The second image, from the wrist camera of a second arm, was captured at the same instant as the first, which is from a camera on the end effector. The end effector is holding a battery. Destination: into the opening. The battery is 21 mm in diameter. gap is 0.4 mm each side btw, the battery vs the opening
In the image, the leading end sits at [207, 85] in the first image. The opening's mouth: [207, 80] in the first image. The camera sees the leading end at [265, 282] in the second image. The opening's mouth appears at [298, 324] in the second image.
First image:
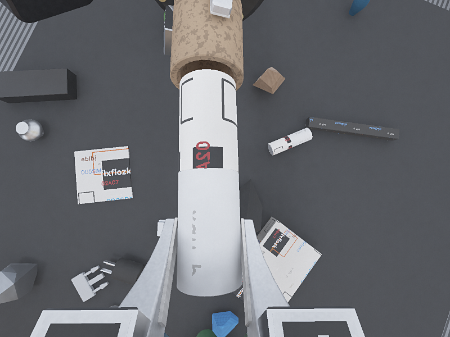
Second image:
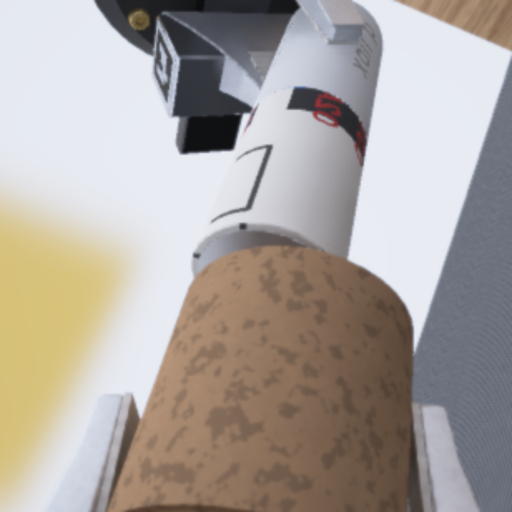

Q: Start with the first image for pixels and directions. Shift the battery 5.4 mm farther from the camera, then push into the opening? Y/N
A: Yes. It's already straight, so go ahead.

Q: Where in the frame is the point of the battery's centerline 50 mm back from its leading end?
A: [209, 220]

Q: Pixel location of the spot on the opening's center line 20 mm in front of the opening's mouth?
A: [206, 126]

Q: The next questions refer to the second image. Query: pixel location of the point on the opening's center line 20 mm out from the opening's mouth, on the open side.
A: [318, 220]

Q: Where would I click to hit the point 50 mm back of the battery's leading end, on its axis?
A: [319, 93]

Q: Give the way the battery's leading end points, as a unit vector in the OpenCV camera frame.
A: [-0.17, 0.69, -0.70]

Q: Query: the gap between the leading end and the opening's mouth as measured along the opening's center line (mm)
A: 5.7 mm

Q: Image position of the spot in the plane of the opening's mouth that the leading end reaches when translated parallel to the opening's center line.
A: [257, 315]

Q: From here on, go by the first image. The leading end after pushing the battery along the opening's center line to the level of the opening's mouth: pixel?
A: [208, 72]

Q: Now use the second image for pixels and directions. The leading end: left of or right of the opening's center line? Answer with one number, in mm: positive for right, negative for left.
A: -5.4

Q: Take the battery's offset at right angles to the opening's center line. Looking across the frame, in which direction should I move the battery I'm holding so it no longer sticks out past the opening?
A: To the right.

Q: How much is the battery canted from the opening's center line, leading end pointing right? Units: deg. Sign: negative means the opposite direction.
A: -1
